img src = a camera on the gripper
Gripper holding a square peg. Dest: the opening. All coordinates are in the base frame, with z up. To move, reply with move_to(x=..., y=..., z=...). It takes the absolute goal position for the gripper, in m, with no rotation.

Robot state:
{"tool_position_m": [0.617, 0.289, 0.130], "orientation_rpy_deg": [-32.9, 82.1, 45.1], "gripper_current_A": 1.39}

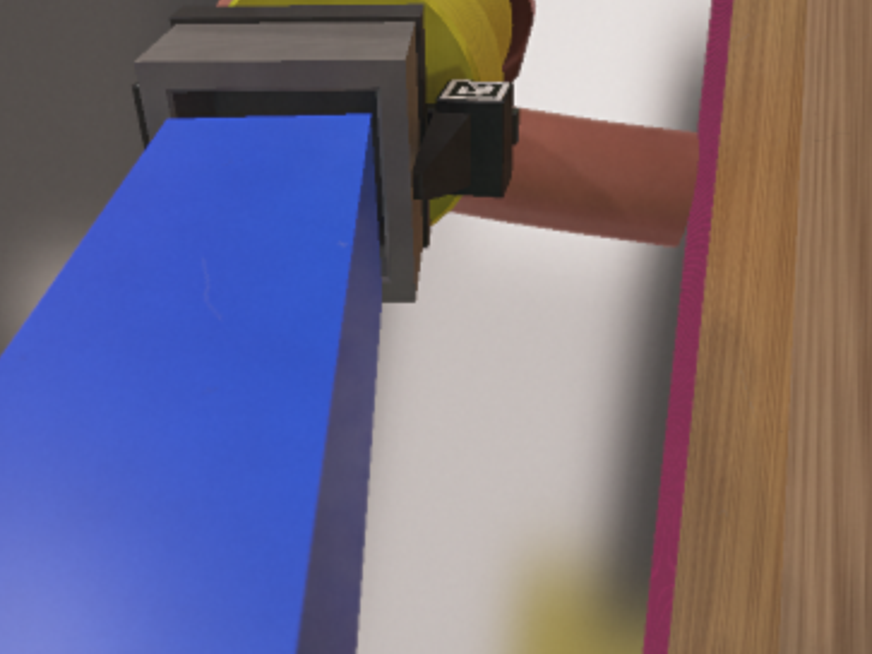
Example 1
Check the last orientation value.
[-32.9, 82.1, 45.1]

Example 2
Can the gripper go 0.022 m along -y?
move_to(x=0.617, y=0.267, z=0.130)
